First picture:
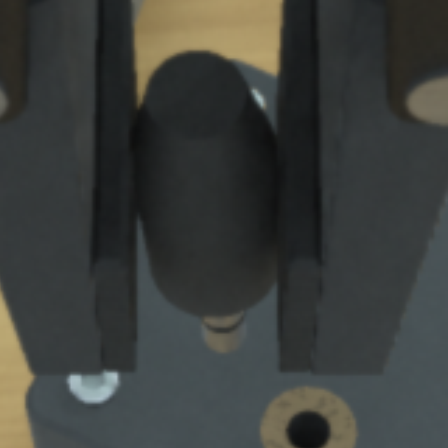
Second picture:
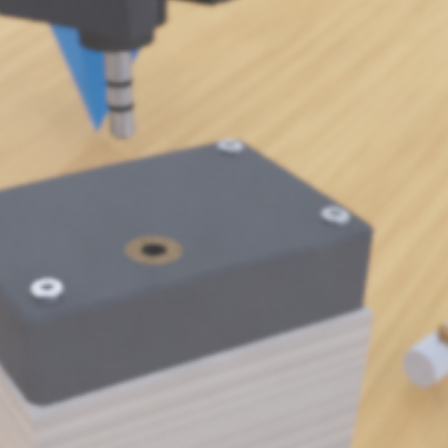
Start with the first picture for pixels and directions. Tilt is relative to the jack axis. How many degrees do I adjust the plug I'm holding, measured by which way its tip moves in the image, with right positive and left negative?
-3.4°
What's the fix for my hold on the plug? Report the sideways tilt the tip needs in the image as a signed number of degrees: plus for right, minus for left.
-3.4°
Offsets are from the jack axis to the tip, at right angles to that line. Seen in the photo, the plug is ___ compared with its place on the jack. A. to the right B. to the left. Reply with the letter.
B
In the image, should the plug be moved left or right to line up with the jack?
Right
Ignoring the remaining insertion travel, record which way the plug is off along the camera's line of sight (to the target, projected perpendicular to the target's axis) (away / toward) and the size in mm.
Toward, 1 mm
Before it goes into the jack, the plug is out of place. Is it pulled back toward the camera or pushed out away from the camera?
Pulled back
